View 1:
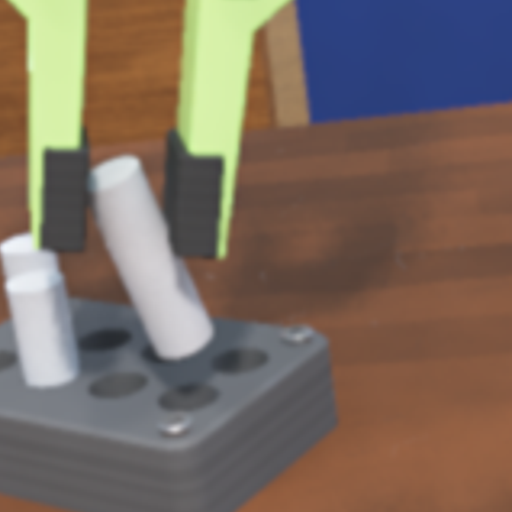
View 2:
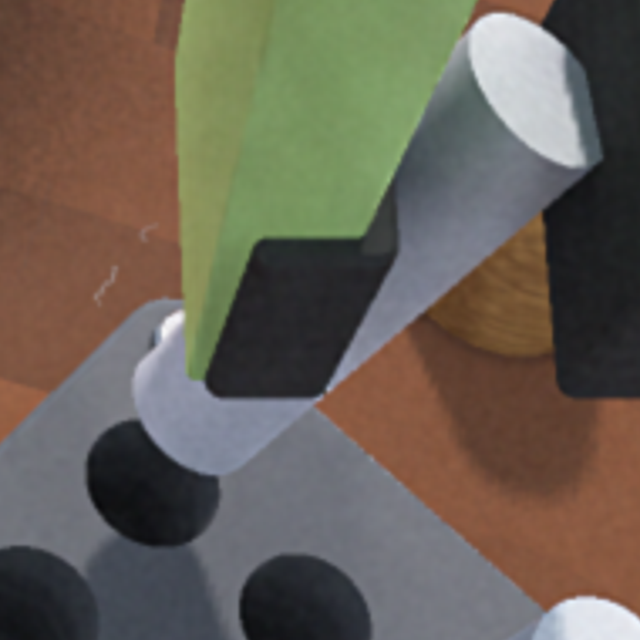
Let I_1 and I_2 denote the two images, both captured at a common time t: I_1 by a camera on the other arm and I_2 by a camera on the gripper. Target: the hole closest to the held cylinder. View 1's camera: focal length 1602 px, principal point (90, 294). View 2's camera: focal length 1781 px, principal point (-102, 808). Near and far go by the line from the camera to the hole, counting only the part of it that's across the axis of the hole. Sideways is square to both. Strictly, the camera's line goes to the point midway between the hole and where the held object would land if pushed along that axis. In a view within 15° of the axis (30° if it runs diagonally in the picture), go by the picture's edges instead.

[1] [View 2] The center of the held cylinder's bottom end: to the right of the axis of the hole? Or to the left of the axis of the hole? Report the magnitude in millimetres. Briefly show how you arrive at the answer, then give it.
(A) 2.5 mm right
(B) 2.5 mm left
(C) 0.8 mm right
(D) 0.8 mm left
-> Lower end at (194, 411), hole at (153, 482)
Gap along the axis ≈ 11.3 mm
Pushed straight in, it lands at (141, 480)
Its miss has a component of 10.3 px to the left
Scale that way ≈ 12.3 px/mm
Offset = 10.3 / 12.3 = 0.8 mm
Answer: D
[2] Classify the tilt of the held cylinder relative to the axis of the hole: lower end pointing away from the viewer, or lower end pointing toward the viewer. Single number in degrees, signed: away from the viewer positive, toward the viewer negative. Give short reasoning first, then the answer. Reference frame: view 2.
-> Lower end at (194, 411)
30 mm back along its center line: (478, 148)
If it were straight, that would be at (382, 161)
The difference has a component of 82.3 px away from the viewer
At about 12.54 px/mm, that's 82.3 / 12.54 = 6.6 mm
Its top leans asin(6.6 / 30) = 13° that way, so its lower end points toward the viewer
Answer: -13
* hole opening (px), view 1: (188, 397)
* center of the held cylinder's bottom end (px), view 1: (184, 340)
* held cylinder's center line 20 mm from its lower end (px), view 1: (142, 248)
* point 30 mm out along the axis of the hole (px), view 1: (164, 244)
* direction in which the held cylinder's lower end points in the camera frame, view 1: [0.40, 0.82, 0.42]
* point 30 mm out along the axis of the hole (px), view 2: (314, 272)
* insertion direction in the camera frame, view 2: [-0.22, 0.29, 0.93]
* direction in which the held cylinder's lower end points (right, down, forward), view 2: [-0.45, 0.36, 0.82]
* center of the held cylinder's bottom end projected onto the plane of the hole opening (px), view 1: (193, 396)
